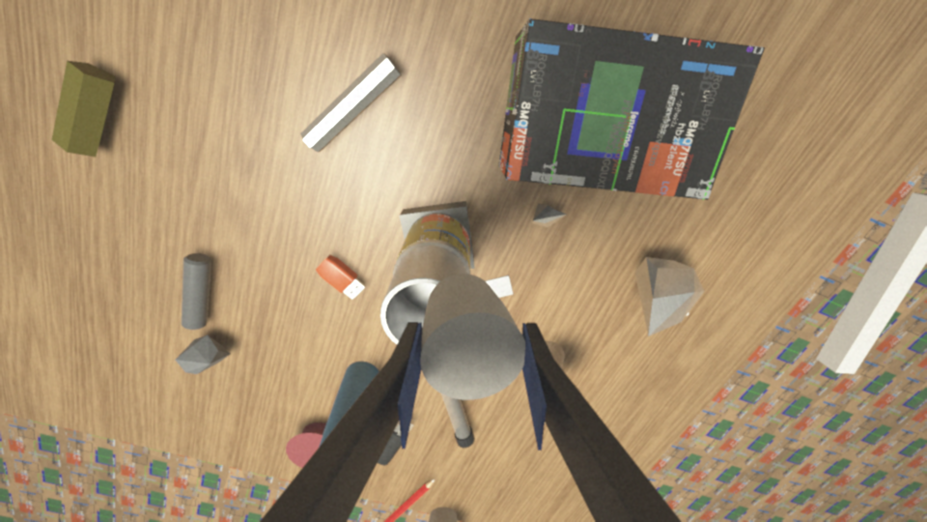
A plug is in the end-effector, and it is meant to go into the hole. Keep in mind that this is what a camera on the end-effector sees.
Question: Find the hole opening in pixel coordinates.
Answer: (424, 318)
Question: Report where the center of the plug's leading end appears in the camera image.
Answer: (461, 304)
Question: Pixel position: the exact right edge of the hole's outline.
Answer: (463, 321)
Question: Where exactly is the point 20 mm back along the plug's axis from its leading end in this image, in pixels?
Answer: (468, 331)
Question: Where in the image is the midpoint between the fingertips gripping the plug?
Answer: (472, 340)
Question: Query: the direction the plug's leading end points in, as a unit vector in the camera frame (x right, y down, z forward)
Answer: [-0.13, -0.41, 0.90]
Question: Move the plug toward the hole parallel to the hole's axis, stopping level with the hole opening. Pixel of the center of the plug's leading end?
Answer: (461, 301)
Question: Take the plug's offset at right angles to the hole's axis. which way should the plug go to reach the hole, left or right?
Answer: left
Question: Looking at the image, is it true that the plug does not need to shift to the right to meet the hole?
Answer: Yes
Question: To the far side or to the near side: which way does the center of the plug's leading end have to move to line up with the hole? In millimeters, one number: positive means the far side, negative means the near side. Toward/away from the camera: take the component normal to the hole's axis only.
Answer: 10.1
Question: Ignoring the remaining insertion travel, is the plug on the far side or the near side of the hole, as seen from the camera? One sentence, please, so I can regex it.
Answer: It is on the near side.
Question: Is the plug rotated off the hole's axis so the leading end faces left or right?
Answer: left
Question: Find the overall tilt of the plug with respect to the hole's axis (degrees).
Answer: 7
